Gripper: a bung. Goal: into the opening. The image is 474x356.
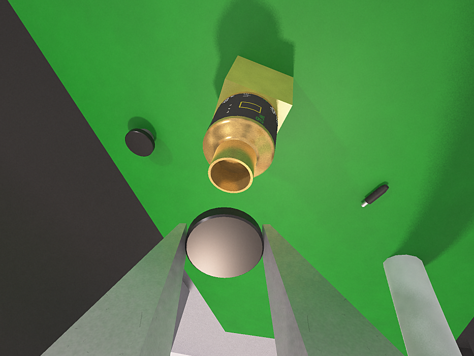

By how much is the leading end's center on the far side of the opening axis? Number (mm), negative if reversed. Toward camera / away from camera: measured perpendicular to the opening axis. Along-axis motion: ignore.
-3

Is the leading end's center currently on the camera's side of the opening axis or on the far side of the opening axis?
camera's side

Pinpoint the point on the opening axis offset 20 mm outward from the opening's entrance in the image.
(224, 194)

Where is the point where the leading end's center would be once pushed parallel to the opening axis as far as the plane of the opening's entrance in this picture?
(237, 175)

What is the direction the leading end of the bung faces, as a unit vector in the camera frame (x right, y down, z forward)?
[0.03, -0.44, 0.90]

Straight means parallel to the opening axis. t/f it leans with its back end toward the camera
true

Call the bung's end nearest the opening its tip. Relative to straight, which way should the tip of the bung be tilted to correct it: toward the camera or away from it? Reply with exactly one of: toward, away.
toward

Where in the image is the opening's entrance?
(230, 176)

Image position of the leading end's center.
(224, 224)

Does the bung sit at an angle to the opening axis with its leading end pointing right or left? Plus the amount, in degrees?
8° left

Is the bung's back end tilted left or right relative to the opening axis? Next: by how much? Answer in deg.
8° right

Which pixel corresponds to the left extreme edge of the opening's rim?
(210, 170)

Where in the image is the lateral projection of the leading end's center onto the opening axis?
(215, 224)

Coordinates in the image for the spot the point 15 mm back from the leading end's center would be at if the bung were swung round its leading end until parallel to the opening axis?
(219, 244)
